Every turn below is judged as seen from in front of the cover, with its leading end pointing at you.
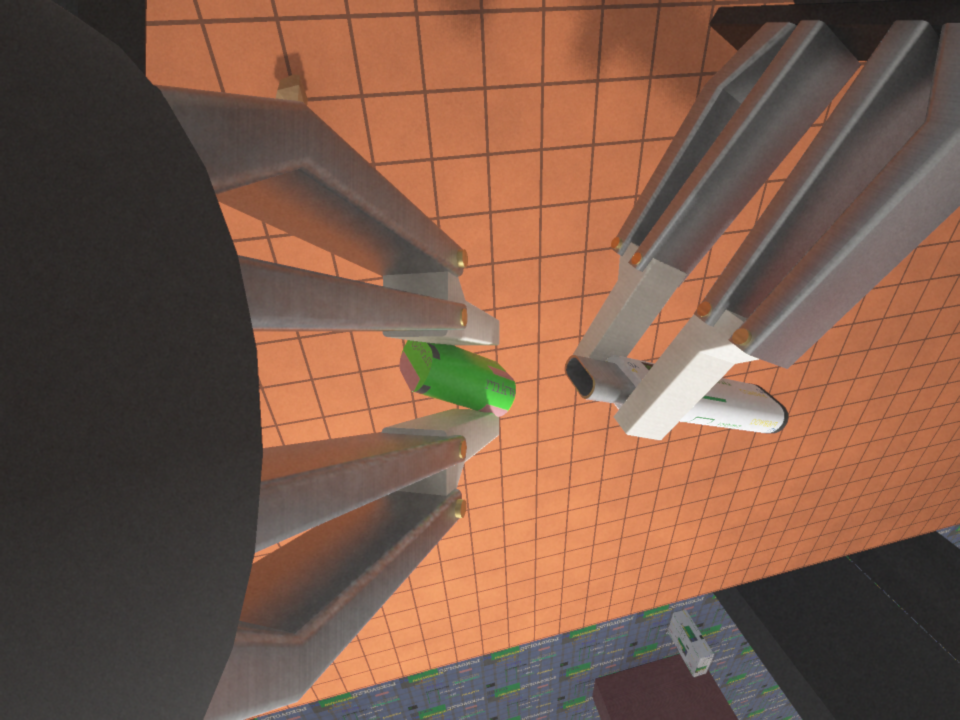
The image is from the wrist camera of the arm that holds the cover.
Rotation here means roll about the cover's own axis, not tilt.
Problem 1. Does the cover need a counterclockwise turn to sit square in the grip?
No
